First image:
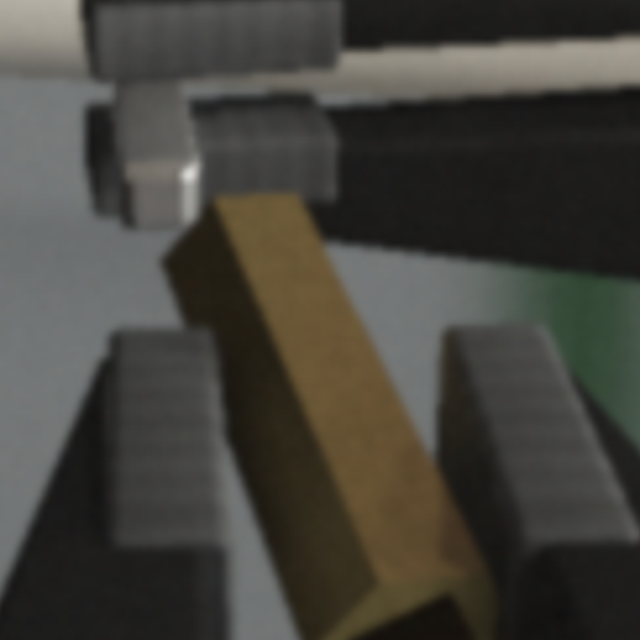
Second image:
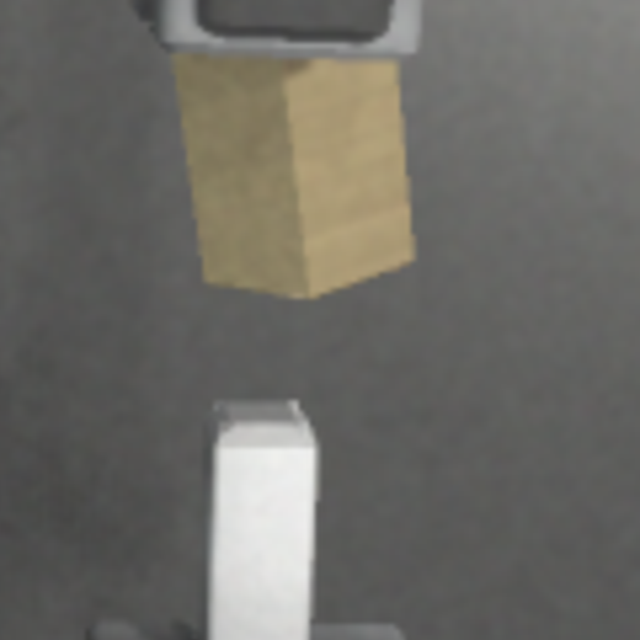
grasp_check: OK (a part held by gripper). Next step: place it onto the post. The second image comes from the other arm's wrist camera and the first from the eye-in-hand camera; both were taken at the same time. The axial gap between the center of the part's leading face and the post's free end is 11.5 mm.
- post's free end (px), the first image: (159, 202)
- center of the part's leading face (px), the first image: (242, 253)
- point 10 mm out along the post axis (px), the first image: (166, 264)
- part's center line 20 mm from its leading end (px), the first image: (326, 448)
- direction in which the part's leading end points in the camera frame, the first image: [-0.23, -0.50, 0.84]
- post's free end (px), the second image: (260, 412)
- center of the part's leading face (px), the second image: (307, 251)
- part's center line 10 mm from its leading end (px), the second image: (288, 84)
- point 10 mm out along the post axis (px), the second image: (266, 253)
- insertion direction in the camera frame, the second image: [-0.01, 0.97, 0.24]
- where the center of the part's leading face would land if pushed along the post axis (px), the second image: (299, 444)
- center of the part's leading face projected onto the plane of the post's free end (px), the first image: (228, 183)
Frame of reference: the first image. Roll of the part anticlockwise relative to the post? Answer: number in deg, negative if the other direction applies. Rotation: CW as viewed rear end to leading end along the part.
23
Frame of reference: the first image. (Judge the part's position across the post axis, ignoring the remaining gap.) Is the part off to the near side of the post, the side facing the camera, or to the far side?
near
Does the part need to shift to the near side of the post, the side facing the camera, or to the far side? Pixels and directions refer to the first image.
far
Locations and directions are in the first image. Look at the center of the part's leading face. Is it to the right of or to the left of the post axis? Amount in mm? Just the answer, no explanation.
5.8 mm right
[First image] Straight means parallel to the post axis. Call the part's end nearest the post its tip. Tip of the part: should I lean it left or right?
Right.
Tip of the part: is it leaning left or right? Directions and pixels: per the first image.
Left.
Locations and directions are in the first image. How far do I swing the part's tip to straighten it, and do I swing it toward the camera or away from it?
11°, away from the camera
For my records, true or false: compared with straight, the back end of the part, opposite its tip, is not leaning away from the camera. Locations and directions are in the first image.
False
